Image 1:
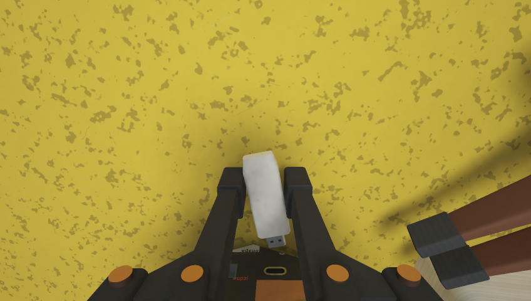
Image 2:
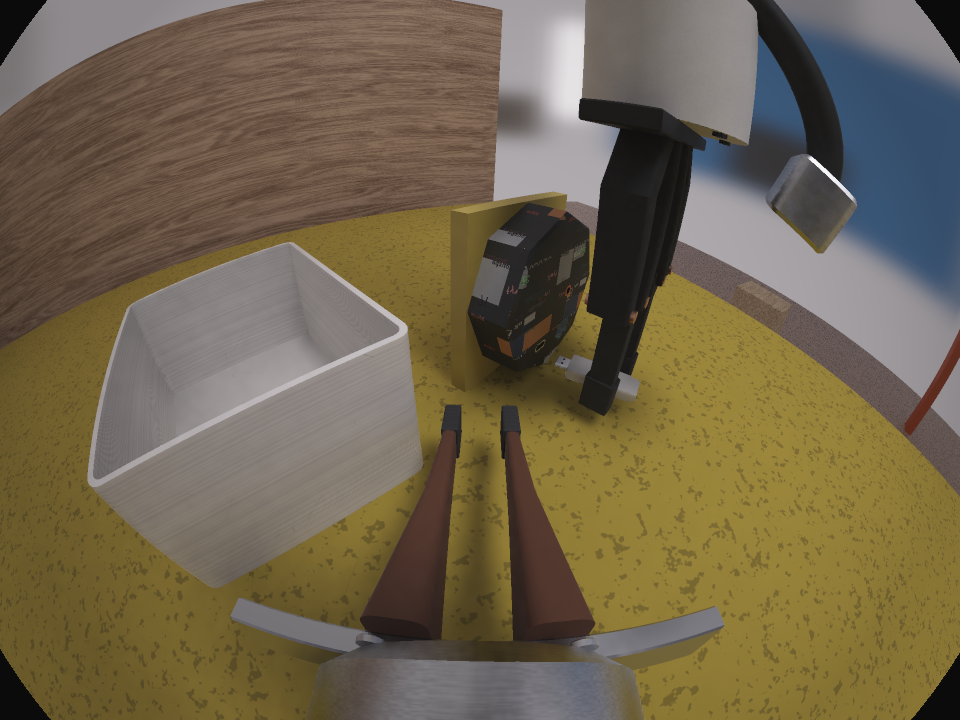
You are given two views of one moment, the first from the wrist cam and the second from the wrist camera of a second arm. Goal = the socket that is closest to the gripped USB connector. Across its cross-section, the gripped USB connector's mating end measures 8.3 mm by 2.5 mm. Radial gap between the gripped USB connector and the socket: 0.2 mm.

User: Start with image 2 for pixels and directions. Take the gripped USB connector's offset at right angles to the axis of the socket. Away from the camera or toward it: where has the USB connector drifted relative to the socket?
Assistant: Away from it
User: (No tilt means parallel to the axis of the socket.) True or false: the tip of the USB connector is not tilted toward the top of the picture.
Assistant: True
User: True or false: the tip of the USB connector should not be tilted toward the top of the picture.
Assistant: False
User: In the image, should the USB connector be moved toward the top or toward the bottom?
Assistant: Top
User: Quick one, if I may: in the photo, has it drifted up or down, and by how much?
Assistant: Down, 3.5 mm
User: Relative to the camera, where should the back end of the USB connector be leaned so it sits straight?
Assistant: Toward the camera
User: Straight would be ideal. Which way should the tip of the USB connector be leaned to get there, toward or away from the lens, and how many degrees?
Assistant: Away from the lens, 9°
